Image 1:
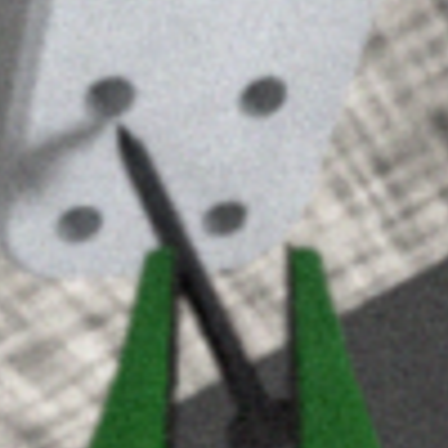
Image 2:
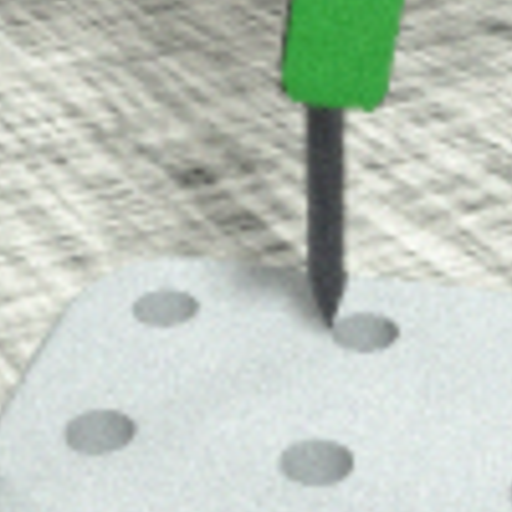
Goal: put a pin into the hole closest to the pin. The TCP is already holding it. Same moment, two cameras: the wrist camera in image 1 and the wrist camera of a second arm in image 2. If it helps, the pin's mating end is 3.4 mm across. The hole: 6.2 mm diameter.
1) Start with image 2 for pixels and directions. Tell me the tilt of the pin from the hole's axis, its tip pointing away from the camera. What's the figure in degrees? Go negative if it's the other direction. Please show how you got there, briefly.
If it were straight, the pin would be seen about 55° from end-on
It's seen about 54° from end-on
Its rear end leans 55 - 54 = 1° toward the camera, so its tip points away from the camera
Answer: 1

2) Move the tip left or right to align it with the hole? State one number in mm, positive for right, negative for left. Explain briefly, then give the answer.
Tip at [328, 328], hole at [364, 332]
Gap along the axis ≈ 1.0 mm
Pushed straight in, it lands at [328, 337]
Its miss has a component of 35.5 px left
Scale that way ≈ 11.16 px/mm
Offset = 35.5 / 11.16 = 3.2 mm
Answer: 3.2

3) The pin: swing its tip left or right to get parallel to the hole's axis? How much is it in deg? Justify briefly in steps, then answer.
Tip at [328, 328]
20 mm back along its center line: [324, 135]
If it were straight, that would be at [324, 132]
The difference has a component of 0.1 px left
At about 12.02 px/mm, that's 0.1 / 12.02 = 0.0 mm
Its rear end leans asin(0.0 / 20) = 0° that way
Answer: 0°
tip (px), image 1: [119, 124]
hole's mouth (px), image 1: [109, 98]
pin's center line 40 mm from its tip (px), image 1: [241, 381]
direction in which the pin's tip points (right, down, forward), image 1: [-0.34, -0.70, 0.64]
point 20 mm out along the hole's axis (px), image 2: [362, 138]
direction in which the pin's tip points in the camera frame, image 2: [0.07, 0.82, 0.57]
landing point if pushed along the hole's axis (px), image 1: [116, 118]
